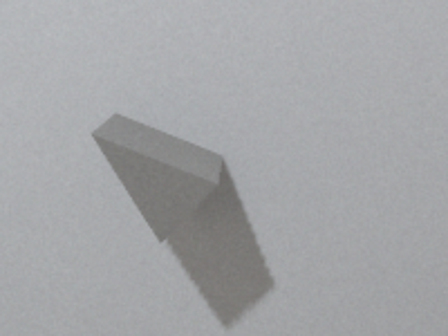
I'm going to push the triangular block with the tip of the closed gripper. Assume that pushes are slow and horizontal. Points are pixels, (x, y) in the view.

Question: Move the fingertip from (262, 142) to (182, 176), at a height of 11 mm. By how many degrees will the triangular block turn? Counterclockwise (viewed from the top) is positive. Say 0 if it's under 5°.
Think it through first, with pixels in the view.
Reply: In the view, it goes mostly left.
The center of mass is at (163, 172). Projected to the push's height, it's at (167, 166).
The push's line passes below the center of mass.
Pushing left, below the center of mass, turns it clockwise.
Answer: -48
